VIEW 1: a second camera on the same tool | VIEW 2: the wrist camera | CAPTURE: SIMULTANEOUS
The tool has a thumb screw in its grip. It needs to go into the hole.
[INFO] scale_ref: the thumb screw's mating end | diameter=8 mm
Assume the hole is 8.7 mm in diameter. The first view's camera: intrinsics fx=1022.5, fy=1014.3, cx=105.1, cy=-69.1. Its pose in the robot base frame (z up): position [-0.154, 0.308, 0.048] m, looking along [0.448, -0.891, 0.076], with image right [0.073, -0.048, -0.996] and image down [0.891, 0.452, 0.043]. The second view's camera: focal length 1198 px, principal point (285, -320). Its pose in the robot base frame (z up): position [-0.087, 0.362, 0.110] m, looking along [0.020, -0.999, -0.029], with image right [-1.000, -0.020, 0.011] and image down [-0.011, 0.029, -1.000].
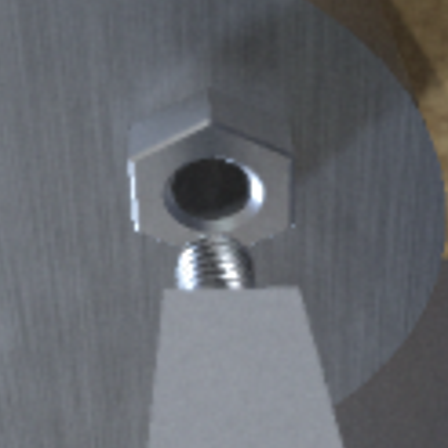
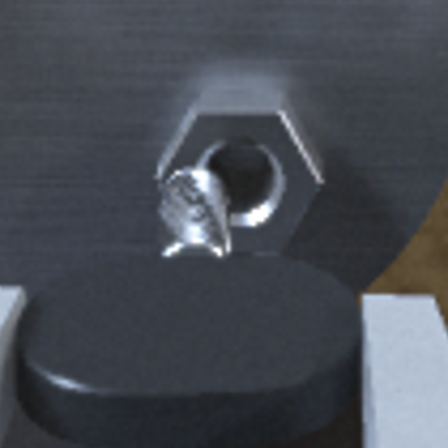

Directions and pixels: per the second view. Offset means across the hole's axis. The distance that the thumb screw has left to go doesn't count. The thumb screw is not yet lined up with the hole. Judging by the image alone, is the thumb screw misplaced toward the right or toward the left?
Toward the left
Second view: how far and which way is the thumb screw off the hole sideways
5 mm left
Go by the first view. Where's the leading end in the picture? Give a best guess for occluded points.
(214, 262)
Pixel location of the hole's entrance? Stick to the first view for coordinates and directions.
(212, 195)
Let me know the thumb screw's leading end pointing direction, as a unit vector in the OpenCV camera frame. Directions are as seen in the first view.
[0.05, -0.38, 0.93]
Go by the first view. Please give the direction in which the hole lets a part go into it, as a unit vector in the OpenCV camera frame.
[0.05, -0.45, 0.89]
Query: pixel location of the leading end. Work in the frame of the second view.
(194, 200)
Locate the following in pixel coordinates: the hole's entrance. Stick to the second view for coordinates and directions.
(238, 182)
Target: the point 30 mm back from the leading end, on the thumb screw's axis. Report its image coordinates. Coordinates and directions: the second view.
(190, 356)
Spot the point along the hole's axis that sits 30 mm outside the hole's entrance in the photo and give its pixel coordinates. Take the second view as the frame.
(219, 327)
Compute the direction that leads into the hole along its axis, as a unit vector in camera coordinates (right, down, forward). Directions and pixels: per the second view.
[0.02, -0.03, 1.00]
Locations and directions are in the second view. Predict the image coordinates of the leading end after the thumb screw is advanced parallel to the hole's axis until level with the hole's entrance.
(198, 180)
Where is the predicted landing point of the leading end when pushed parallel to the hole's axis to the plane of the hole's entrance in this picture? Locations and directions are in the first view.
(212, 228)
